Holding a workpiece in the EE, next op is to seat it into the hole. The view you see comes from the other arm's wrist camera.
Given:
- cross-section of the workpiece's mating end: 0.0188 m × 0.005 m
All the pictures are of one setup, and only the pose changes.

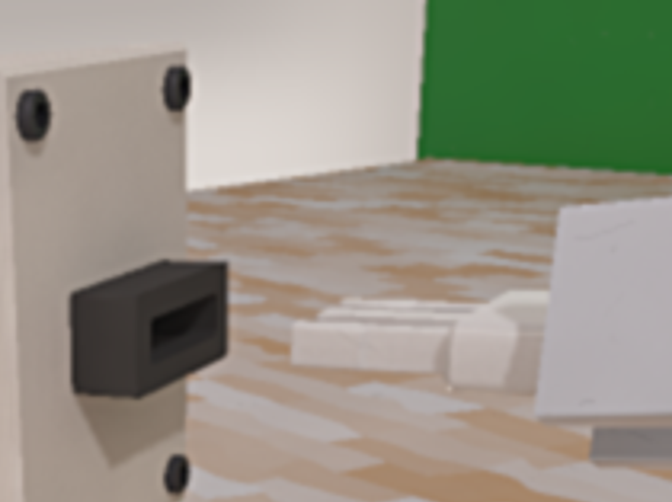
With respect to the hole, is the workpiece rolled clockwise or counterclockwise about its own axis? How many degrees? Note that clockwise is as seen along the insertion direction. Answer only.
0°

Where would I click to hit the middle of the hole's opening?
(184, 327)

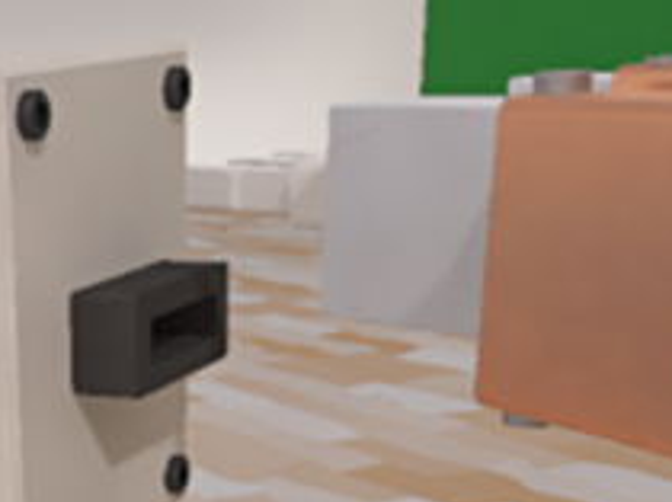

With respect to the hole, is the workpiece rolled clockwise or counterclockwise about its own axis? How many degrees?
0°

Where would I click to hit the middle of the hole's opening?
(184, 327)

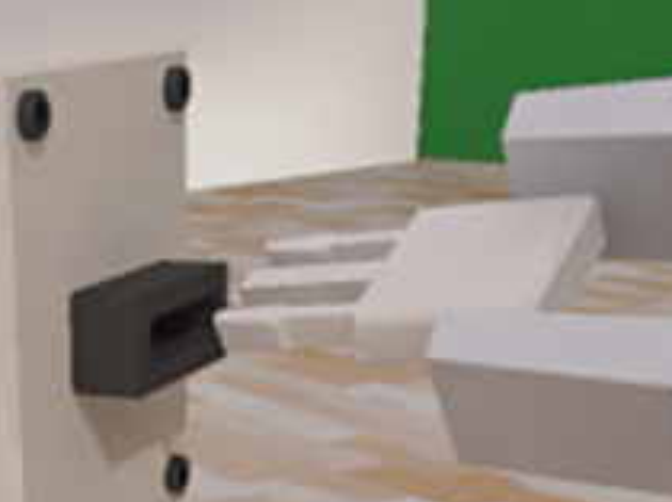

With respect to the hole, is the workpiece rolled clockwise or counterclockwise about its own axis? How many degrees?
25° counterclockwise

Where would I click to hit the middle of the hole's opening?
(184, 327)

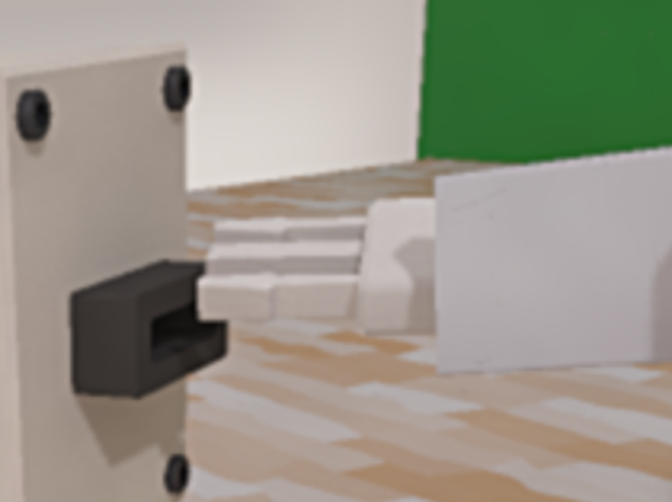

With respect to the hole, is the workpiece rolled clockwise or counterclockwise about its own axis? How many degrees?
18° counterclockwise

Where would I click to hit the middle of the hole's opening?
(184, 327)

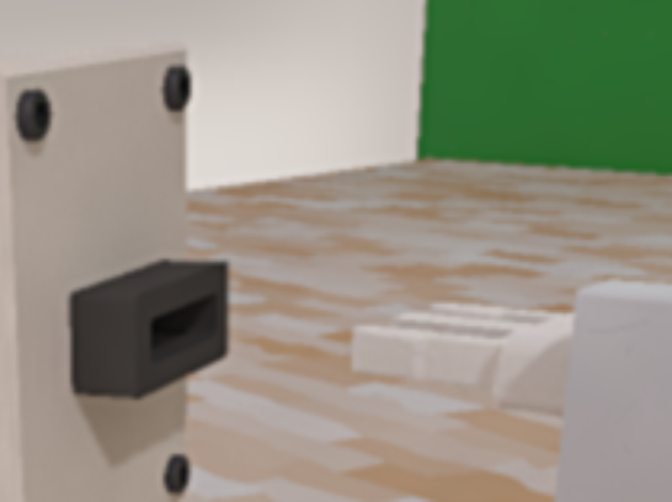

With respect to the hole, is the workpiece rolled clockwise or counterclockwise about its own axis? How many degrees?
0°

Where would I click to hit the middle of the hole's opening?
(184, 327)

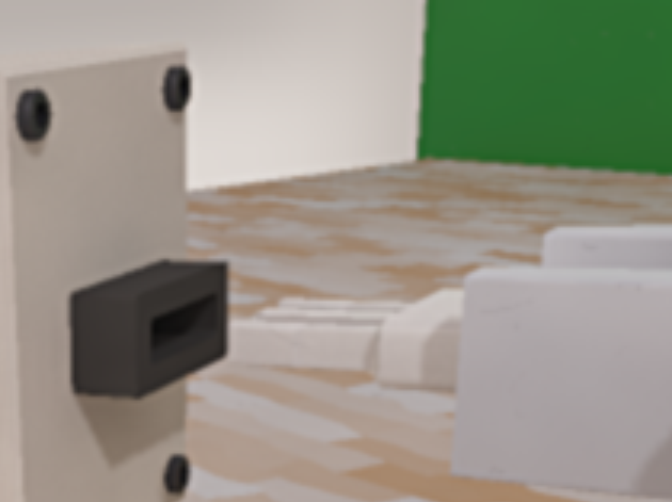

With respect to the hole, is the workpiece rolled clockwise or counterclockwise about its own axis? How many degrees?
0°

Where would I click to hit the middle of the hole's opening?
(184, 327)

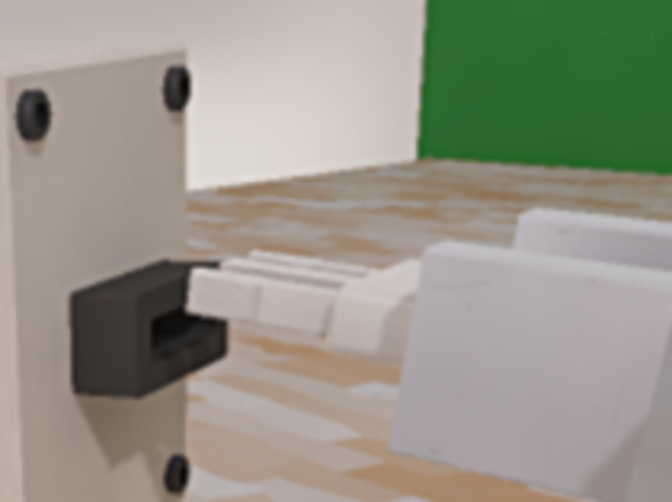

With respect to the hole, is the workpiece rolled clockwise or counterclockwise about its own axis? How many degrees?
1° clockwise

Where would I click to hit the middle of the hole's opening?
(184, 327)

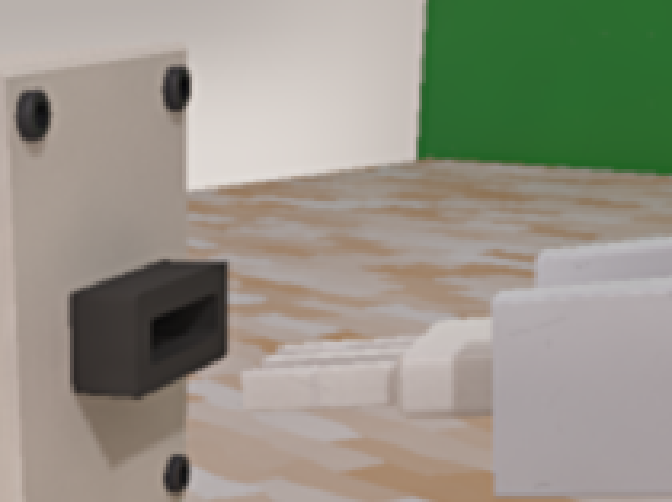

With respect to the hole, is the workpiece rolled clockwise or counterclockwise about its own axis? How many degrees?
0°

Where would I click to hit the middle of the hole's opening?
(184, 327)
